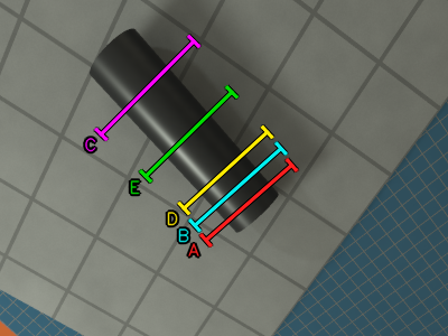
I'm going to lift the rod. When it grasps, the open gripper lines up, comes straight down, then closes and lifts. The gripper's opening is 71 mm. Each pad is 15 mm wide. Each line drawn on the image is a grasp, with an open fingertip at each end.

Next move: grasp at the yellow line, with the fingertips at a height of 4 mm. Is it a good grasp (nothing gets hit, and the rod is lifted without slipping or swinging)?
Yes
